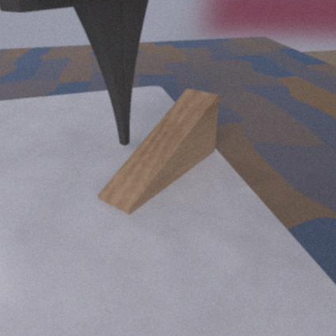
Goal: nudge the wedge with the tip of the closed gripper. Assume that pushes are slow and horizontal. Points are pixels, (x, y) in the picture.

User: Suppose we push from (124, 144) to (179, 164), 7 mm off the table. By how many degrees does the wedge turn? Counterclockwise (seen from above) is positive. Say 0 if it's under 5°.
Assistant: 33
